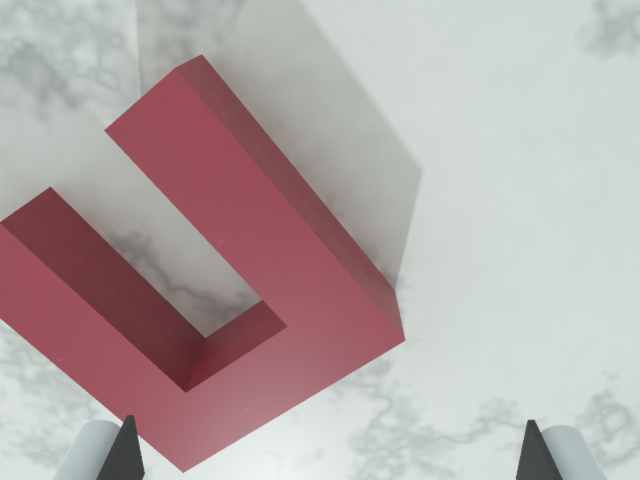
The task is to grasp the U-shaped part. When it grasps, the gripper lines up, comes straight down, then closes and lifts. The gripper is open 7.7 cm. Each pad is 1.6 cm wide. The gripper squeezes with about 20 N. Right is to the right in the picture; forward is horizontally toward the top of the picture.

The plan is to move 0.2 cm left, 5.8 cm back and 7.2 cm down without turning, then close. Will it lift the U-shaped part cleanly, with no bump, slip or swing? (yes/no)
no

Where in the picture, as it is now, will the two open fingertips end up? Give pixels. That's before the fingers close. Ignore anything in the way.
(218, 412) and (427, 415)

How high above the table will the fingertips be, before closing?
1.7 cm

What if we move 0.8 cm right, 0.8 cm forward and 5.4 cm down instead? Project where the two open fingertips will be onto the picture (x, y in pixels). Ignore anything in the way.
(223, 280) and (492, 282)

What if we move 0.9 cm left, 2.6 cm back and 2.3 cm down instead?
(148, 451) and (442, 455)

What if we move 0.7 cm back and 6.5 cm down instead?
(208, 305) and (452, 307)

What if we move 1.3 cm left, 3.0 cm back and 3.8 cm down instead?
(151, 421) and (417, 424)
